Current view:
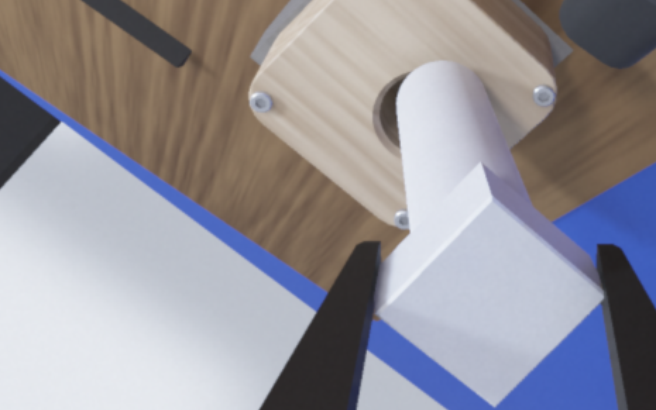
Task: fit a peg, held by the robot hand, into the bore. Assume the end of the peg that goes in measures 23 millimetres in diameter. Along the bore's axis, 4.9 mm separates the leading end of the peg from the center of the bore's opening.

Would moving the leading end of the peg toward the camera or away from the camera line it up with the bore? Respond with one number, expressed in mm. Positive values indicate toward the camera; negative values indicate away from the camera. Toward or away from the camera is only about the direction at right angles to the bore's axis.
-7
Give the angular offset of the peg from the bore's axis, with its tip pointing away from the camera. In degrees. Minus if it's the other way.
9
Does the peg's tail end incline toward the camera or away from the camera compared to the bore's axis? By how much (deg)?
9° toward
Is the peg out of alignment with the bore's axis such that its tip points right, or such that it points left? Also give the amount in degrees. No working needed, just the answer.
7° left
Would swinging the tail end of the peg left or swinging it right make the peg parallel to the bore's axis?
Left
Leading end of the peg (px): (442, 104)
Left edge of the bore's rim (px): (379, 112)
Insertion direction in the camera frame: [0.02, -0.36, 0.93]
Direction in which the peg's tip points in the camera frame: [-0.11, -0.23, 0.97]
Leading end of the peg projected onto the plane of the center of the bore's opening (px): (443, 95)
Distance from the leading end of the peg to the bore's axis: 8 mm
